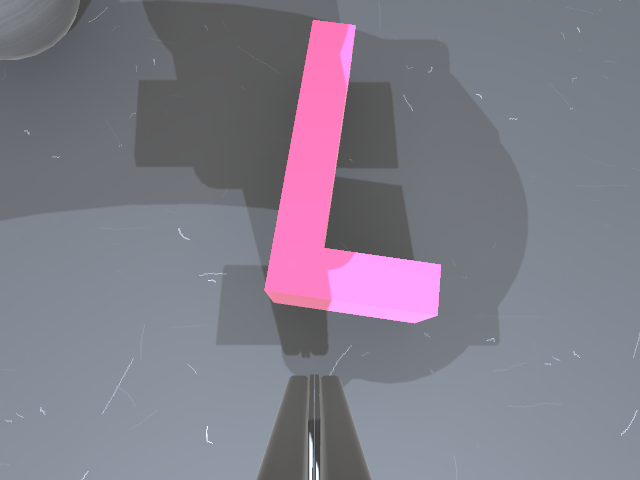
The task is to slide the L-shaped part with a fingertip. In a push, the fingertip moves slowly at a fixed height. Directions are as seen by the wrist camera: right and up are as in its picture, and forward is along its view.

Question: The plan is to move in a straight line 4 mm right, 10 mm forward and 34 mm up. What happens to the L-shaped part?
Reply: It slides along with almost no turn.

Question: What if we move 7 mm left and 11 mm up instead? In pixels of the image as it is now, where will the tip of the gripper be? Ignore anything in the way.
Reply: (289, 363)

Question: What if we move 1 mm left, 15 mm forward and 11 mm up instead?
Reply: (312, 351)

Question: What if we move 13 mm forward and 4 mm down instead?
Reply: (314, 397)
